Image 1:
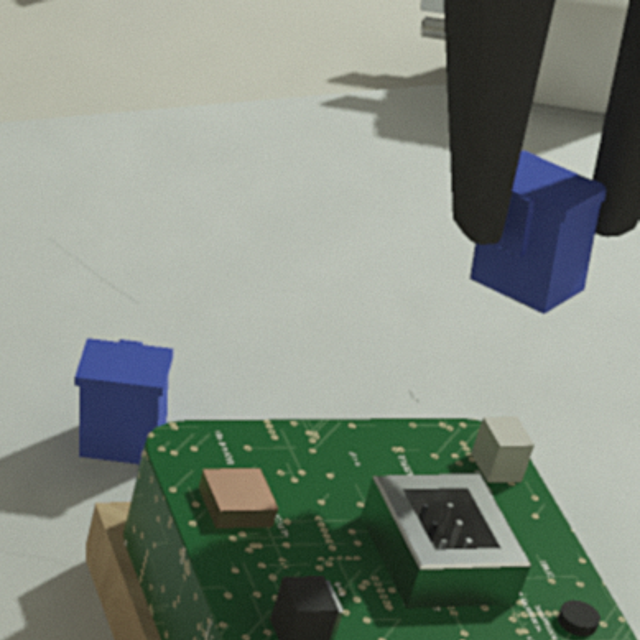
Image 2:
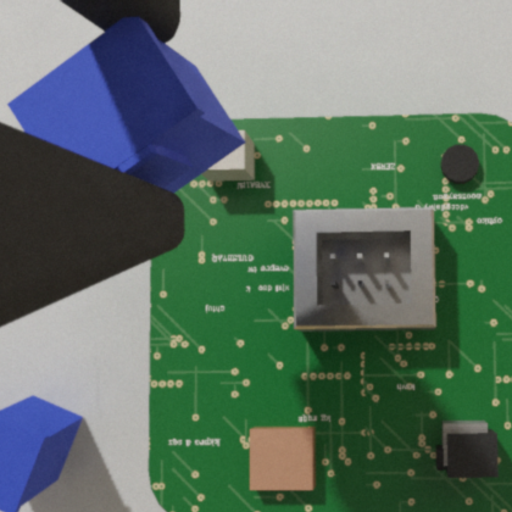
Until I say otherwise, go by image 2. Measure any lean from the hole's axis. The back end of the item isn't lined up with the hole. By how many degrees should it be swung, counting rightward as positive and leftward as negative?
+5°
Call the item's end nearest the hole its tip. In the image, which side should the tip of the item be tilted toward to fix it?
Left
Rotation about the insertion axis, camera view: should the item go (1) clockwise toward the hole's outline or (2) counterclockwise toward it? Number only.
1
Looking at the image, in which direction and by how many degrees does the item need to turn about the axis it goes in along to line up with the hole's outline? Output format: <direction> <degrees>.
clockwise 32
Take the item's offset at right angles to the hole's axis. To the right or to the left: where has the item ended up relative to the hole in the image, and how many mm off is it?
To the left, 20.8 mm
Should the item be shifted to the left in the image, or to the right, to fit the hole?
It should be shifted to the right.
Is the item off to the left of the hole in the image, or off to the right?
It's off to the left.
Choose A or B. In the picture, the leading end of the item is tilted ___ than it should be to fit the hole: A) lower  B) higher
B
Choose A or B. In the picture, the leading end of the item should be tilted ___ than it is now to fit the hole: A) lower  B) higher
A
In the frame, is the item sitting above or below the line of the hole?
Above
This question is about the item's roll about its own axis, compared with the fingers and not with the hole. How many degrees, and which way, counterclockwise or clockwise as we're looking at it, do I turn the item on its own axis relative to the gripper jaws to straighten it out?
32 degrees clockwise
